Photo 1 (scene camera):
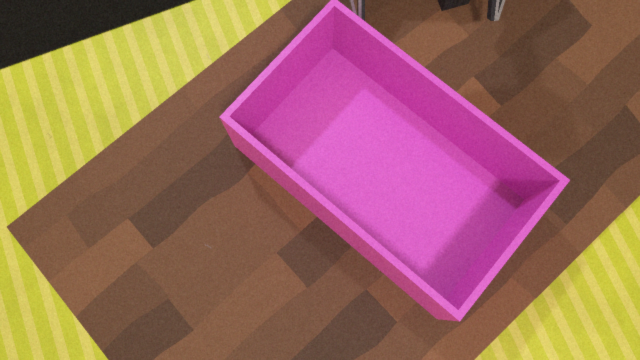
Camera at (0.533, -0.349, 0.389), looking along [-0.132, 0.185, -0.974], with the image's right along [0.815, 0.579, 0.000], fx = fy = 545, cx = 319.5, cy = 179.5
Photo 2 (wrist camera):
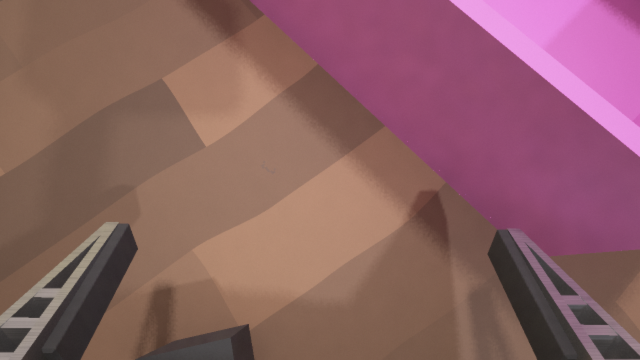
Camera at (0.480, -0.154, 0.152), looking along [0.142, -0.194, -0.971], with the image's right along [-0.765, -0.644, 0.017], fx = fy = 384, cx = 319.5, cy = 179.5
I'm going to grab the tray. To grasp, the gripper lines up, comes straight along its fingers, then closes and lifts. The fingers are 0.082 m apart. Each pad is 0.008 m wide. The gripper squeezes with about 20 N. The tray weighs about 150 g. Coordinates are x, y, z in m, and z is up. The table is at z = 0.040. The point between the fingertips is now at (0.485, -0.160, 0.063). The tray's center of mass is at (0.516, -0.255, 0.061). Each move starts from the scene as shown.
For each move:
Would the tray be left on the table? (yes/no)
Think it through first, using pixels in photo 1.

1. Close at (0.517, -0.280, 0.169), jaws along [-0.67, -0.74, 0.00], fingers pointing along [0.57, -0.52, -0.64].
Open fingertips: (287, 167) and (477, 127)
Their height above the table: 0.129 m
Way in: clear.
Between the pads: nothing. They close 0.093 m to the side of it.
Answer: yes

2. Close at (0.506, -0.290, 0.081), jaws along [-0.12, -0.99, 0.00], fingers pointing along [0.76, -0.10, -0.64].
Open fingertips: (291, 247) and (387, 144)
Their height above the table: 0.041 m
Way in: clear.
The fingers overlap it by 0.028 m from their tips.
Width at the pads: 0.004 m
Once gripped, the pads press on it head-on.
Weight: about 150 g
Center of mass: (384, 164)
The pads can hold that.
Answer: no
